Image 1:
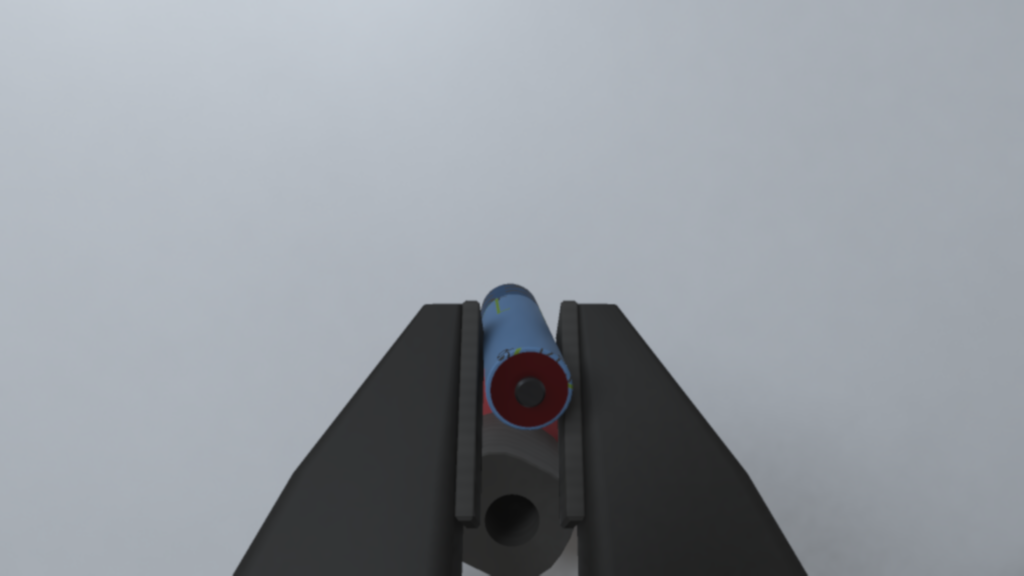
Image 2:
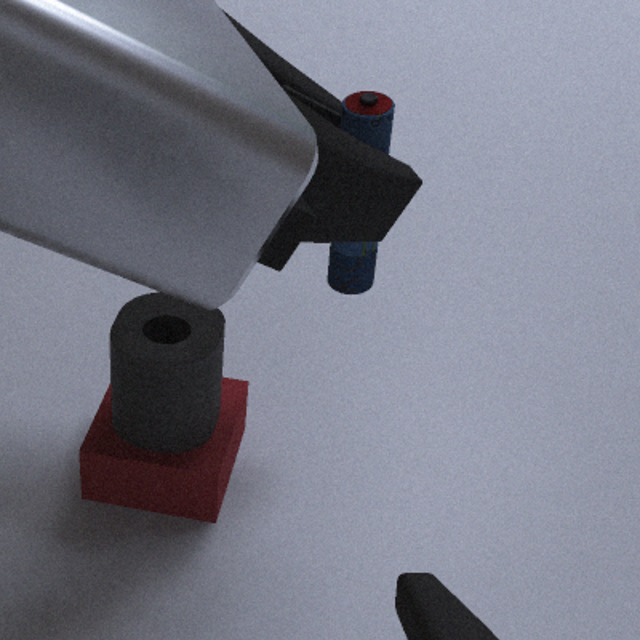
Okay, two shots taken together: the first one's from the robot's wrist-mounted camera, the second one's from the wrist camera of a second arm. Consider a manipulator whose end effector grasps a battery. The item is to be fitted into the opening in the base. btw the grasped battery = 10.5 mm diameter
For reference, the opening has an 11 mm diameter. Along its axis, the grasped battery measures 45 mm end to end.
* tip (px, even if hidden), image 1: (509, 311)
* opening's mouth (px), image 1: (512, 520)
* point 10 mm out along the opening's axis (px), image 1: (512, 545)
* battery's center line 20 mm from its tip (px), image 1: (516, 338)
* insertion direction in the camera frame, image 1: [-0.02, -0.11, 0.99]
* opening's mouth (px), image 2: (166, 329)
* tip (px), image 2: (350, 281)
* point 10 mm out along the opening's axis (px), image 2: (167, 292)
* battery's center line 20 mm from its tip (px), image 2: (357, 206)
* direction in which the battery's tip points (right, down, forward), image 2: [0.04, 0.67, 0.74]
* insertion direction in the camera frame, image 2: [-0.01, 0.72, 0.69]
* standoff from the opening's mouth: 5.9 mm
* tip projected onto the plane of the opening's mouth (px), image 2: (347, 303)
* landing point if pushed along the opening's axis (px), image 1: (509, 306)
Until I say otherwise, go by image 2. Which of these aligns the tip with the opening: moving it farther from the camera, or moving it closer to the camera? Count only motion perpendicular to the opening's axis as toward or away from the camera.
closer
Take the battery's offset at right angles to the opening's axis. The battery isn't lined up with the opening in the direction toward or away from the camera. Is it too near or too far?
Too far
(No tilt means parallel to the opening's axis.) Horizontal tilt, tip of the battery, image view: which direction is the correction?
Left
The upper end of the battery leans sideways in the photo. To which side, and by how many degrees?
Left, 2°
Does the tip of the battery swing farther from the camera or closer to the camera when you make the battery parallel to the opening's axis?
closer
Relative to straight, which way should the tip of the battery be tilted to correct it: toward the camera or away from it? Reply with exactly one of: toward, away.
toward
